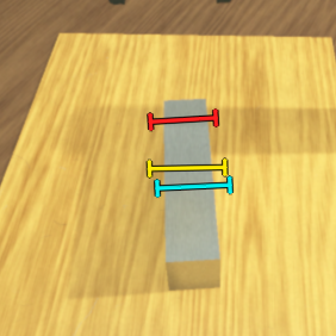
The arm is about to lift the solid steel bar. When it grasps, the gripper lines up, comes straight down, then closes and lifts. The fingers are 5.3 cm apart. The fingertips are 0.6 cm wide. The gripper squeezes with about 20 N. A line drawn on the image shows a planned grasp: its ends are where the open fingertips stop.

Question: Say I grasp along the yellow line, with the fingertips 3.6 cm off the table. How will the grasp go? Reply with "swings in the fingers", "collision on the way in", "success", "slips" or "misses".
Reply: misses
